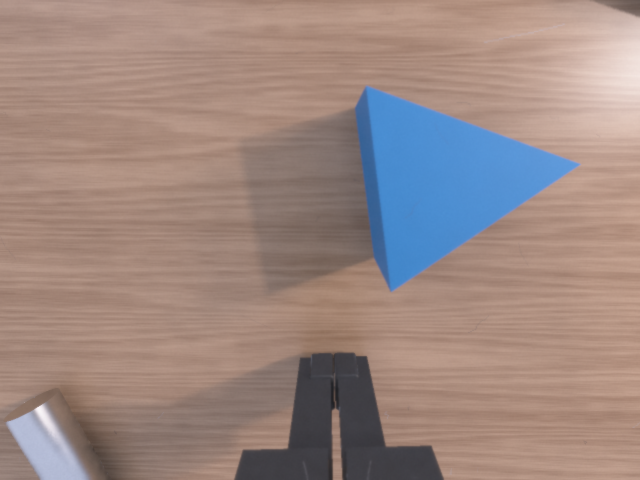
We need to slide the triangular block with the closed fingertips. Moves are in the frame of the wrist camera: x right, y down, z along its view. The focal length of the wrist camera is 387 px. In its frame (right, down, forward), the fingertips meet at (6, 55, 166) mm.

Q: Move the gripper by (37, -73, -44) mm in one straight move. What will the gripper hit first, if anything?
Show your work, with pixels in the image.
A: Path of the gripper's tip: (333, 368) to (455, 182)
Height above the table: 4 mm to 32 mm
After 48 mm, a finger hits the triangular block at (380, 269).
Answer: The triangular block
